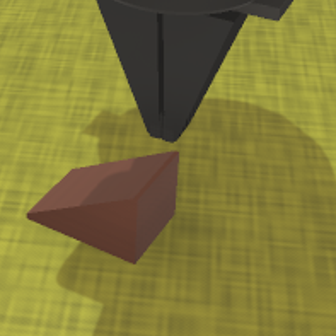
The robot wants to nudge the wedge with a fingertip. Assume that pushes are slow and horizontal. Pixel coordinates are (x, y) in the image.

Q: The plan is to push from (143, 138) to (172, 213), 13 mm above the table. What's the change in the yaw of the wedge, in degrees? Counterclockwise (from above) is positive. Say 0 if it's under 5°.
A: -38

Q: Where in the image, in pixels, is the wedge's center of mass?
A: (116, 201)

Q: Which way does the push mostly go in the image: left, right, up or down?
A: down
